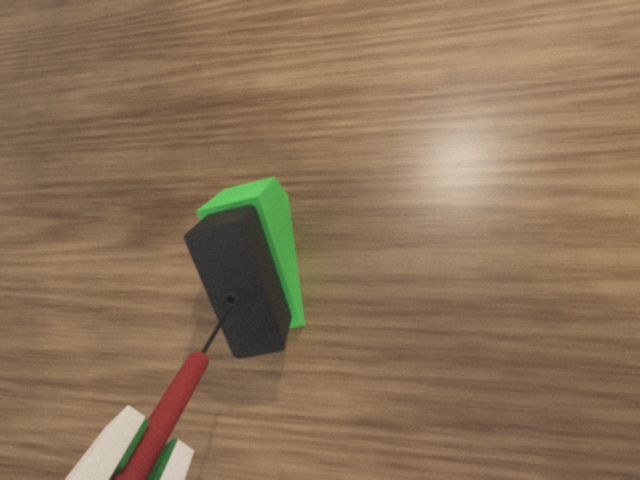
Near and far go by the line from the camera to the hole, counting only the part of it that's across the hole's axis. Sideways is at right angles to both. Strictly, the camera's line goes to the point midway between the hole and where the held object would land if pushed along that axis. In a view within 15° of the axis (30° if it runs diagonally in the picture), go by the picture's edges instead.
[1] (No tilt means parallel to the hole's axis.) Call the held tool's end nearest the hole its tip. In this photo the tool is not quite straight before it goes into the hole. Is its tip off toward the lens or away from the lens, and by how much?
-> Away from the lens, 2°

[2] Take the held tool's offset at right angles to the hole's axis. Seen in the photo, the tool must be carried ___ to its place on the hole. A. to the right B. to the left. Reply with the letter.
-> B

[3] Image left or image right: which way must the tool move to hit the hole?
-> Image left
